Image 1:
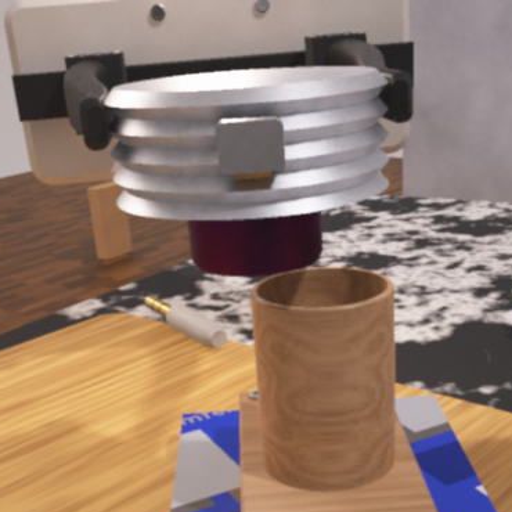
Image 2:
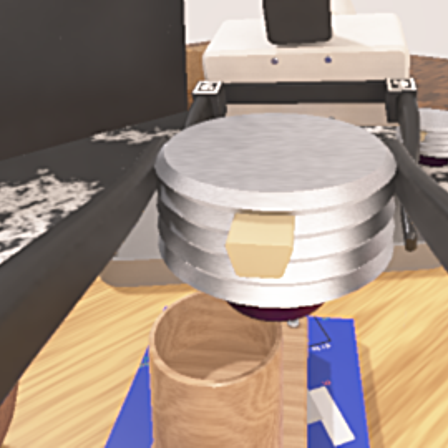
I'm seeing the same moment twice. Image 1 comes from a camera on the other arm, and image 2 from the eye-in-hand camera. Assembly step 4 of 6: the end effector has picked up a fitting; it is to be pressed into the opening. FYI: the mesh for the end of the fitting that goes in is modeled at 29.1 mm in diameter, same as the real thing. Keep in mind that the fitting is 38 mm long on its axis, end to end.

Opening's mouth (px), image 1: (321, 286)
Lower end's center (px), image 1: (257, 258)
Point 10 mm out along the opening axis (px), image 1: (320, 244)
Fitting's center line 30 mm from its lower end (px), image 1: (247, 117)
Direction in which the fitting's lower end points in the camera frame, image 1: [0.07, 0.91, 0.41]
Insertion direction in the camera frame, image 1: [0.07, 0.91, 0.41]
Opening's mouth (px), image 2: (216, 329)
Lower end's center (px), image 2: (275, 284)
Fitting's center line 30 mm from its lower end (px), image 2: (274, 173)
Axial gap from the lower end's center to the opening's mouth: 9.3 mm
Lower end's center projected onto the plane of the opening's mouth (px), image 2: (275, 317)
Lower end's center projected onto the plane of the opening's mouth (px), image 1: (260, 299)

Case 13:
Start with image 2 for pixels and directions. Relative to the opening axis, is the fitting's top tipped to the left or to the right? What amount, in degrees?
0°

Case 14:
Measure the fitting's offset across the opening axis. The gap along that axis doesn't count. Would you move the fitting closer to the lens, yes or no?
Yes
